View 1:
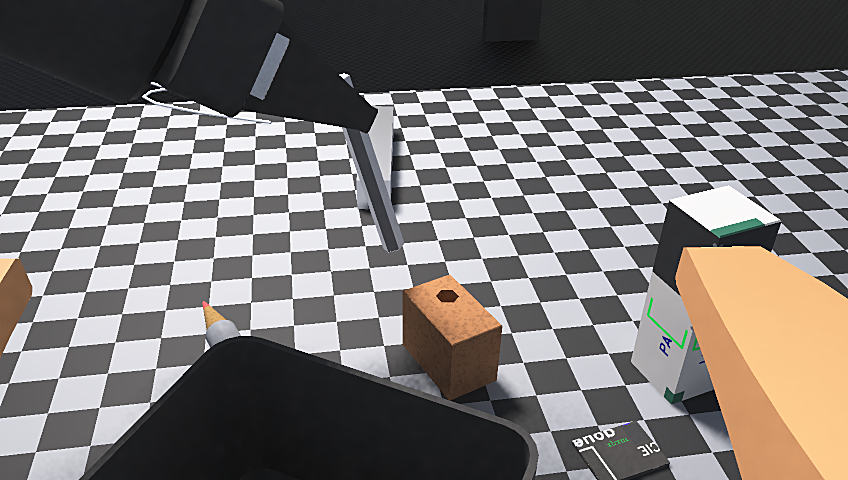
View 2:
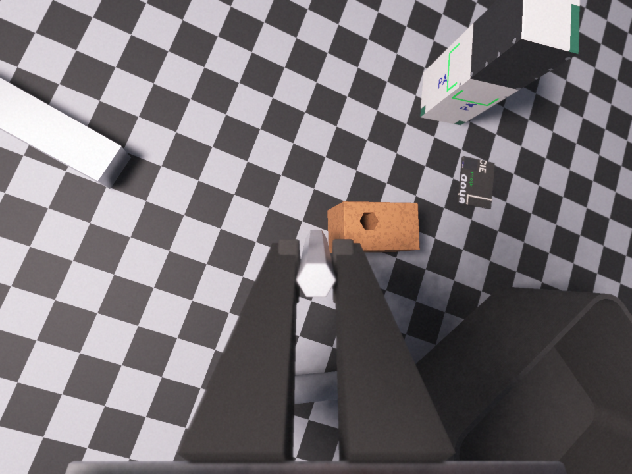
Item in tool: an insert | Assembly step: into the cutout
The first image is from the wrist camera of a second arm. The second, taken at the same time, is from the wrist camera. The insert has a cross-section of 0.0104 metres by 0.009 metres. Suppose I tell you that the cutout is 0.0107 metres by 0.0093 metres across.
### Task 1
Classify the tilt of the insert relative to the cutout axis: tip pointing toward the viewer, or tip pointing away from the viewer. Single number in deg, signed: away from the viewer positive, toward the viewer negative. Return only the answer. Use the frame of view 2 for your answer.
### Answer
16

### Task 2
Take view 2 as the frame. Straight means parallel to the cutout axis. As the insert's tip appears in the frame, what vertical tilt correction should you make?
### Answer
Tip tilted down

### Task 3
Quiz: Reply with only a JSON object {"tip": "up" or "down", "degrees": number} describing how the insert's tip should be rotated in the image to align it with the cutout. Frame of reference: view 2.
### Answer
{"tip": "down", "degrees": 7}

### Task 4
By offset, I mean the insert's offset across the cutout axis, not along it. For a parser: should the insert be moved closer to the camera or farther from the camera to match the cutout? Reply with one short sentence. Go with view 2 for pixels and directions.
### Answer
It should be moved farther from the camera.

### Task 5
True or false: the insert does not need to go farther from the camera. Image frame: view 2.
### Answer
False
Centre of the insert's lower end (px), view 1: (394,246)
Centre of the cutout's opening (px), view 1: (447,296)
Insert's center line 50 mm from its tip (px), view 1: (362,151)
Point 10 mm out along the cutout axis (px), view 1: (448,278)
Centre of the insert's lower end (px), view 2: (316,239)
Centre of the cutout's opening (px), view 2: (369,220)
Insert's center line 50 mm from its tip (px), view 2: (316,257)
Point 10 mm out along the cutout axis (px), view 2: (376,218)
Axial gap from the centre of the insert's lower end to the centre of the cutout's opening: 12 mm
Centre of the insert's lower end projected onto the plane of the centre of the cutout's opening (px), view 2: (310,240)
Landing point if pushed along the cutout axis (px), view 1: (394,266)

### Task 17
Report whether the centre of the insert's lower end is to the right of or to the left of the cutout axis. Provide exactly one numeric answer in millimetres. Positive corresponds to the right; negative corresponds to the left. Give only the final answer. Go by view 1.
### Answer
-25

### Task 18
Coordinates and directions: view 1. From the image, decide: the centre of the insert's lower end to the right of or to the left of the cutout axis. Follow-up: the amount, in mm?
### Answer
Left, 25 mm

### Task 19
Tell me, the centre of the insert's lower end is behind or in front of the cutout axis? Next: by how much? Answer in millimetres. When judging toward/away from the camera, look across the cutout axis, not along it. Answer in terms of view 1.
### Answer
Behind, 22 mm
